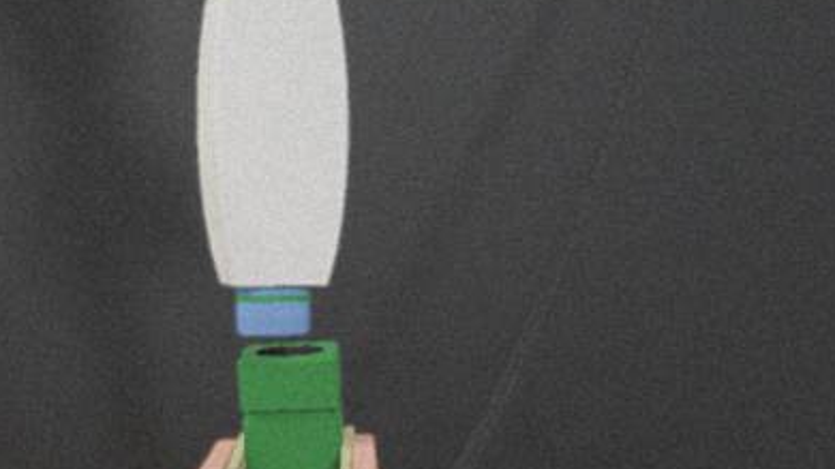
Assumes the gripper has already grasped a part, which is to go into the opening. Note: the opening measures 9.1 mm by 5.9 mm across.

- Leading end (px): (273,332)
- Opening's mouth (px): (289,350)
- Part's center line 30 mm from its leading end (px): (269,57)
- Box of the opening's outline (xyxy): [255, 345, 323, 356]
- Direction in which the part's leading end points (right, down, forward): [0.00, 0.98, 0.22]
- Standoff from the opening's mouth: 5 mm
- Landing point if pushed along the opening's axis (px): (276,376)
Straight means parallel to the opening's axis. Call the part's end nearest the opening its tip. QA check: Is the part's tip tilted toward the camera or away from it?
The tip is tilted 6° toward the camera.
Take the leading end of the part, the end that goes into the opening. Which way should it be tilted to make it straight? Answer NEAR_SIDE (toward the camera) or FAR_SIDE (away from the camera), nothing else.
FAR_SIDE
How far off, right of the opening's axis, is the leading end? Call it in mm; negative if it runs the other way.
-2
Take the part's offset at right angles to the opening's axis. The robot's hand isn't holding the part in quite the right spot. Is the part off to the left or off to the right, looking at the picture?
It's off to the left.
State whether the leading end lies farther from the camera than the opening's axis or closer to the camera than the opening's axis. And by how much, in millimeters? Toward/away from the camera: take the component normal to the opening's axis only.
Closer, 13 mm
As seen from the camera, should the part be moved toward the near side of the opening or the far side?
far
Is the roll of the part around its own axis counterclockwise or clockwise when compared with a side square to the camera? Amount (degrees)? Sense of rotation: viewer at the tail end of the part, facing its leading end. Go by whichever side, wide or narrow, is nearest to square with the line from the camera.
Counterclockwise, 15°
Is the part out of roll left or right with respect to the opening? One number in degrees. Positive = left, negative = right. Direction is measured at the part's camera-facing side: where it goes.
-20
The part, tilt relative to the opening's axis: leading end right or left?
Left
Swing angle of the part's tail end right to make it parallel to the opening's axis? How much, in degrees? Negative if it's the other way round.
-3
